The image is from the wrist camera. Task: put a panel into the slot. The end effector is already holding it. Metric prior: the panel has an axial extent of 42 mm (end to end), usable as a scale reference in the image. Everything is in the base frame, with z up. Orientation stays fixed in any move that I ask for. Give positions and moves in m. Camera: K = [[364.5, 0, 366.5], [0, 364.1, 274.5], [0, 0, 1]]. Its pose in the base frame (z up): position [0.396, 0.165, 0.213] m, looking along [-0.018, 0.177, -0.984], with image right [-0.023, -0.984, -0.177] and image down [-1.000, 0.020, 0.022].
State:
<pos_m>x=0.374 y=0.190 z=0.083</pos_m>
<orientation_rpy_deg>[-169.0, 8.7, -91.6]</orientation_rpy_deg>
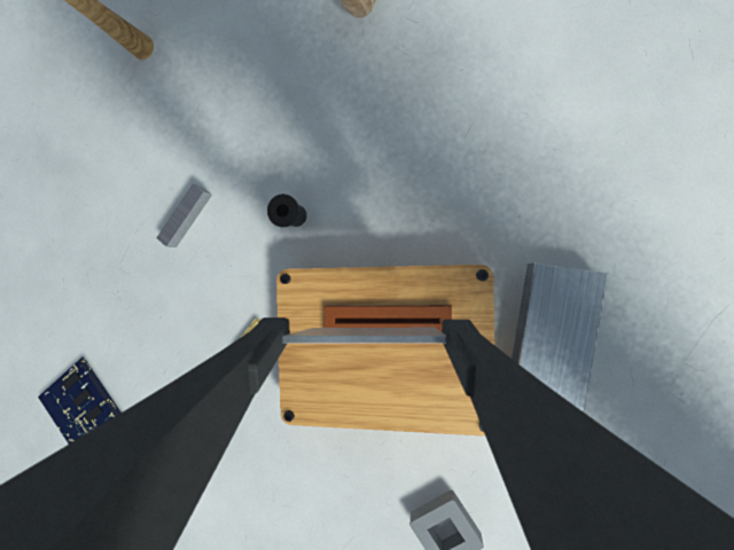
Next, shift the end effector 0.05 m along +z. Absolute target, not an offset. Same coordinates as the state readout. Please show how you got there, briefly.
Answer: Now at x=0.374 y=0.190 z=0.083
Move by x=0.000 y=0.000 z=0.050
x: 0.374 + 0.000 = 0.374
y: 0.190 + 0.000 = 0.190
z: 0.083 + 0.050 = 0.133
Answer: x=0.374 y=0.190 z=0.133
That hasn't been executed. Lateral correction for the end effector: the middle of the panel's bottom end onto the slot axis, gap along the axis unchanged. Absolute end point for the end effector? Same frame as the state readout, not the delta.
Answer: x=0.374 y=0.188 z=0.083
